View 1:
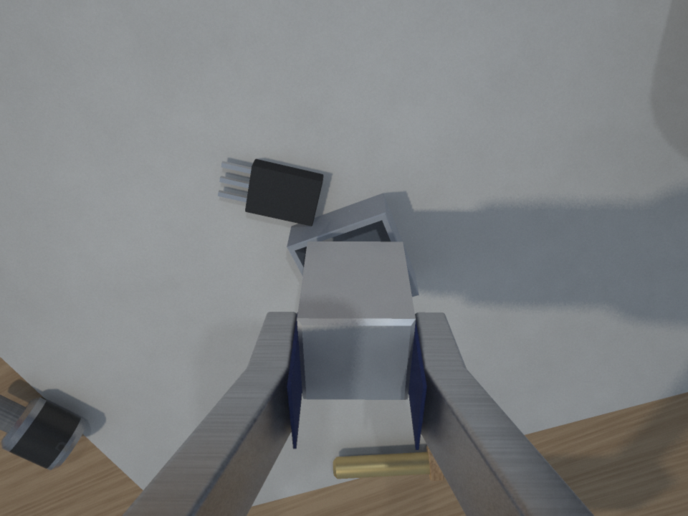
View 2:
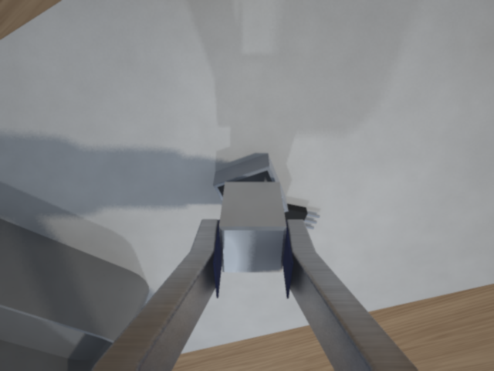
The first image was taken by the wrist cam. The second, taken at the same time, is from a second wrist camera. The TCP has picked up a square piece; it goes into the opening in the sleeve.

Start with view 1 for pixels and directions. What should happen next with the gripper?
Twist the square piece 21.9 deg counterclockwise, as seen from its tail end. Then slide it straight in.
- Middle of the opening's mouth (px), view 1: (354, 272)
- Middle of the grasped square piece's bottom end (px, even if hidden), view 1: (354, 278)
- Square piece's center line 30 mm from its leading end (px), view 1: (355, 342)
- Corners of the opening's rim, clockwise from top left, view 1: (294, 250), (382, 220), (412, 293), (330, 318)
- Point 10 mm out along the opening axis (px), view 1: (354, 290)
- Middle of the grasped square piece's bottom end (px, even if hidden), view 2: (251, 202)
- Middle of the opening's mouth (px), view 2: (251, 198)
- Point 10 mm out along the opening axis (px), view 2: (251, 210)
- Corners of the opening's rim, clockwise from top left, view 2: (217, 187), (267, 170), (284, 210), (238, 224)
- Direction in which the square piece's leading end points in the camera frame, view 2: [0.01, -0.55, 0.83]
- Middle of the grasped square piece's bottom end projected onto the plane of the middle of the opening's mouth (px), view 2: (251, 198)
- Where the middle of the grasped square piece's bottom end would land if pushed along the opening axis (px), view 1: (354, 272)
